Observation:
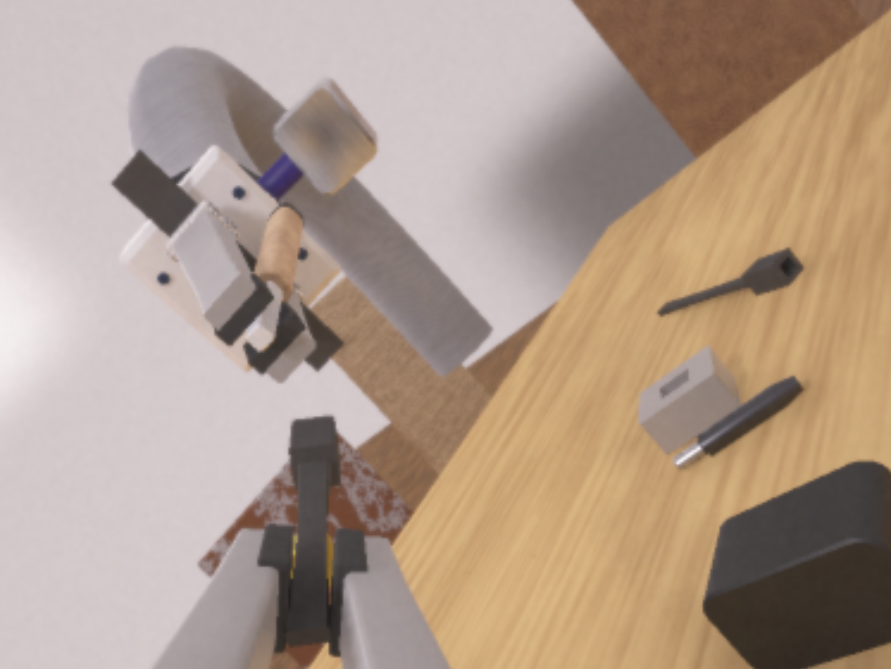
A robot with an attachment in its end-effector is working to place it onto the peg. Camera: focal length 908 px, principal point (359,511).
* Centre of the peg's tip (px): (259,338)
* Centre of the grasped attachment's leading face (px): (315,436)
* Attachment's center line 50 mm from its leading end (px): (312,525)
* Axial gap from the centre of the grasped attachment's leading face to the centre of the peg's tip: 10 mm
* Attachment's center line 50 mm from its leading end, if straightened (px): (308,542)
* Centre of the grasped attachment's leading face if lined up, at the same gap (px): (256,353)
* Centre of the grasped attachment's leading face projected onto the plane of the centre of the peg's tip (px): (317,420)
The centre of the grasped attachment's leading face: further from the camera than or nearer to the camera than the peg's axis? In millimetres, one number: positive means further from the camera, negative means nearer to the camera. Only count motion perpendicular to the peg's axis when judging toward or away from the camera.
+21
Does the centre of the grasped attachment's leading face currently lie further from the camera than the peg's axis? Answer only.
Yes
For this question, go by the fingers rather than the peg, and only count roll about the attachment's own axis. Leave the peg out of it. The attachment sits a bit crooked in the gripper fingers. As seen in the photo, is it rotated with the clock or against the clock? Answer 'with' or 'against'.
against
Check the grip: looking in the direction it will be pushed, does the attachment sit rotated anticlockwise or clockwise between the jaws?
It sits rotated anticlockwise between the jaws.
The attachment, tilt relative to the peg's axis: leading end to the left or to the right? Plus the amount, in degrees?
0°
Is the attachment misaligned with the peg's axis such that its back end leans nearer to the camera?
Yes
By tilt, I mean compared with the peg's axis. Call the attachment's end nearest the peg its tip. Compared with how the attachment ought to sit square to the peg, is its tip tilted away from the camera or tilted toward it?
Away from the camera
